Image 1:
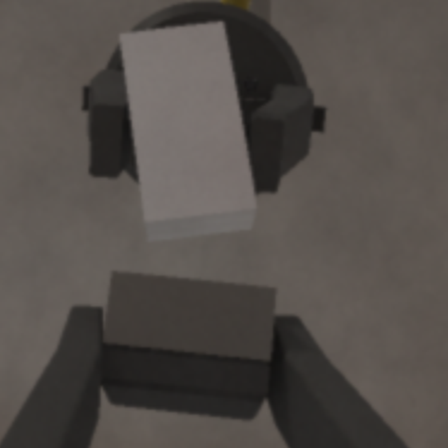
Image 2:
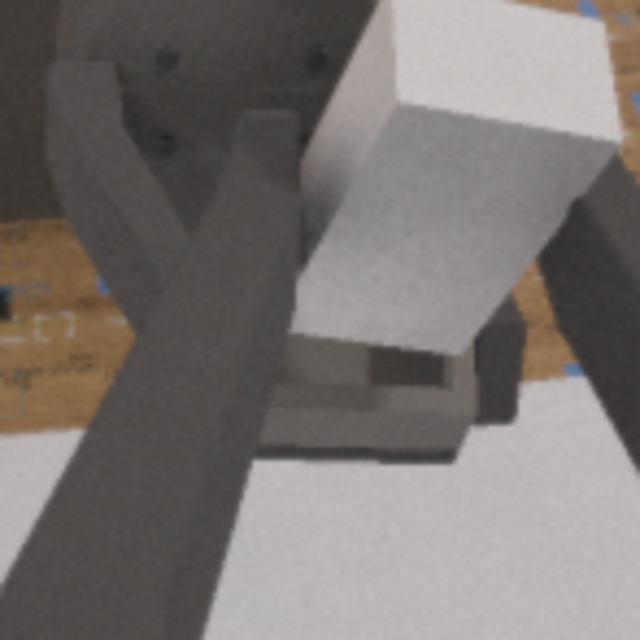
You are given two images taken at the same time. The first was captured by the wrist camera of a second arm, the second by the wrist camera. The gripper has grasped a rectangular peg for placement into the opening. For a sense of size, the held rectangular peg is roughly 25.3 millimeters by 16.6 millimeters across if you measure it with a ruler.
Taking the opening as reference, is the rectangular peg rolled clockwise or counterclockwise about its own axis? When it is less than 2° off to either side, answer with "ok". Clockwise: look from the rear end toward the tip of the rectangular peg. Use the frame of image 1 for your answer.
ok

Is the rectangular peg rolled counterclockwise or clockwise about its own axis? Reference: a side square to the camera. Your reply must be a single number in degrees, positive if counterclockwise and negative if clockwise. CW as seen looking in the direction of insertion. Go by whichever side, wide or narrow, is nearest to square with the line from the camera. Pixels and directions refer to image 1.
3.5

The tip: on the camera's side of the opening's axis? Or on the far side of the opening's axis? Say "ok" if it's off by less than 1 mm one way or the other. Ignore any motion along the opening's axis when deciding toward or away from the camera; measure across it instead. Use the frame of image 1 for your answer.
Far side

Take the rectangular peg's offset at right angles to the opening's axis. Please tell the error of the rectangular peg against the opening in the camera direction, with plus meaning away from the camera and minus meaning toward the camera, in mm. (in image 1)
+2.6 mm

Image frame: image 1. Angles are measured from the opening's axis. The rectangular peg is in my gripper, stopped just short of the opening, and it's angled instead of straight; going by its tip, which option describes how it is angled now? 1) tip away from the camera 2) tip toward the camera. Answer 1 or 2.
1
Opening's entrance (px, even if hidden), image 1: [193, 297]
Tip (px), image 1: [200, 225]
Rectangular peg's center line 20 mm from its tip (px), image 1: [188, 146]
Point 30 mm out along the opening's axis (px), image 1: [205, 176]
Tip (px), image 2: [366, 286]
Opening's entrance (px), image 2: [354, 324]
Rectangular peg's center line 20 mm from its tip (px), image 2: [417, 203]
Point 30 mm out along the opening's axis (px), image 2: [372, 228]
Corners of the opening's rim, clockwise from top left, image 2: [264, 266], [443, 272], [445, 384], [261, 378]
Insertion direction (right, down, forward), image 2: [-0.01, 0.50, 0.87]
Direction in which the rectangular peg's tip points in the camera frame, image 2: [-0.24, 0.57, 0.79]
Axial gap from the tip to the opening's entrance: 18.4 mm
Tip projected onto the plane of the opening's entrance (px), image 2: [355, 341]
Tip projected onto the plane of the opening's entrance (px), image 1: [192, 301]
